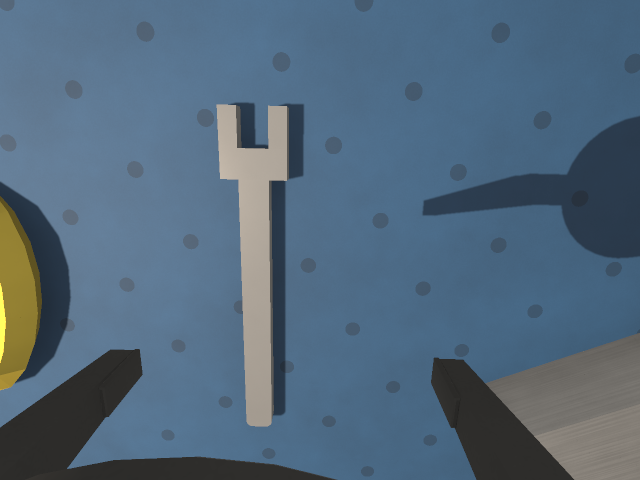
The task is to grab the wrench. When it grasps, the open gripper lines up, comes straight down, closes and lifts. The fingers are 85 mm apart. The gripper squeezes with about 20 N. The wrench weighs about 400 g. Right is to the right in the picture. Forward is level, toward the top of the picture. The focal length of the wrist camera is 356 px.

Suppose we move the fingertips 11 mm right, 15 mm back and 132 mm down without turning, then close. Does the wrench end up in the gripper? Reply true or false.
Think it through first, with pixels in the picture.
Open fingertips: (260, 265) and (389, 268)
Their height above the table: 5 mm
Way in: a finger hits the wrench at (258, 261).
Answer: false

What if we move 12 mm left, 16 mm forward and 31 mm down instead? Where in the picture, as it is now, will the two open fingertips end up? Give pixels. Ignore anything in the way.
(146, 273) and (378, 279)

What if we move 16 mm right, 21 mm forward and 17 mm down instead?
(209, 273) and (473, 280)

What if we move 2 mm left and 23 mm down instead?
(167, 323) and (406, 329)

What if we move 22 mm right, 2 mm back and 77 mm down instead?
(263, 275) and (432, 279)

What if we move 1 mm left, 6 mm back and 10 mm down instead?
(156, 358) and (419, 366)

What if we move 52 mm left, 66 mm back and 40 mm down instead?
(91, 436) and (279, 441)
